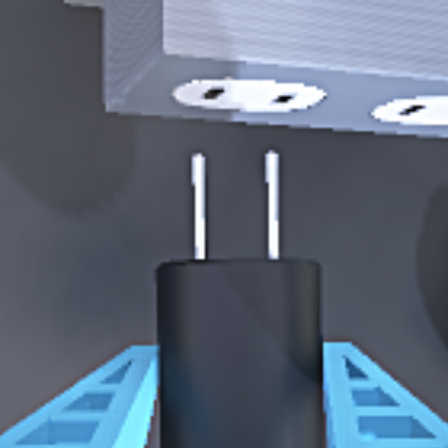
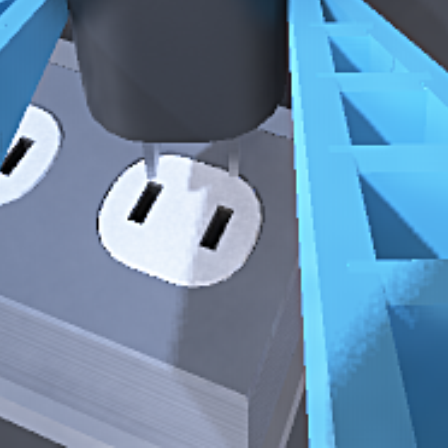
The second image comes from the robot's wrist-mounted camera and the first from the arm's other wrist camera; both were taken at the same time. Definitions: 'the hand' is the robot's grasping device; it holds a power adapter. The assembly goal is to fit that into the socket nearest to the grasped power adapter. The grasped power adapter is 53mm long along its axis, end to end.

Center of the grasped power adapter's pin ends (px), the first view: [235, 156]
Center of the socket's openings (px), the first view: [248, 96]
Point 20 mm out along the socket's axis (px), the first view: [249, 213]
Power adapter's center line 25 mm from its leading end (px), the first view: [239, 299]
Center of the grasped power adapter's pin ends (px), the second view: [194, 161]
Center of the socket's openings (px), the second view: [180, 214]
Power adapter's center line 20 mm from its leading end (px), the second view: [187, 74]
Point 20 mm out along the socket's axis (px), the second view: [174, 134]
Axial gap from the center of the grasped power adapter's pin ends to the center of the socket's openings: 10 mm
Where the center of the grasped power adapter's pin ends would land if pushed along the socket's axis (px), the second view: [197, 199]
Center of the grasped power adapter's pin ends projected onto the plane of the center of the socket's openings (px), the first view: [235, 100]
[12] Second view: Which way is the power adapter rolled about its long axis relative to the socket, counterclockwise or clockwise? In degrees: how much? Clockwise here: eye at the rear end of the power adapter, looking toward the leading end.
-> 21.3° counterclockwise
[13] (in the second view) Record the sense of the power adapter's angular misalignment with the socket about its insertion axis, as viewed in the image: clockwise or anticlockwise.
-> anticlockwise
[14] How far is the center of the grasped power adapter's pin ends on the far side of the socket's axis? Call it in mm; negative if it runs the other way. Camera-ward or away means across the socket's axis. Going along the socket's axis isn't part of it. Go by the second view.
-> 2
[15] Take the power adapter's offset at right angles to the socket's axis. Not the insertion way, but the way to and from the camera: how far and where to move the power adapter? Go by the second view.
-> 2 mm closer to the camera
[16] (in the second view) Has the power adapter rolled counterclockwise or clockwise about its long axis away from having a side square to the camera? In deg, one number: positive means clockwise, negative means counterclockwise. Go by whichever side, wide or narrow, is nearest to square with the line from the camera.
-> 8.3
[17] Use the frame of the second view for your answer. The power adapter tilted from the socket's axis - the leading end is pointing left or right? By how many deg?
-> 0.9° right
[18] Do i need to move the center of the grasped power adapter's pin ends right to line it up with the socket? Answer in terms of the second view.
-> No
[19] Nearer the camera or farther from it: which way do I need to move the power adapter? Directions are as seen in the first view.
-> Nearer the camera.
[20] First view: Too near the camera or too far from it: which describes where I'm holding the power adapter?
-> Too far from it.
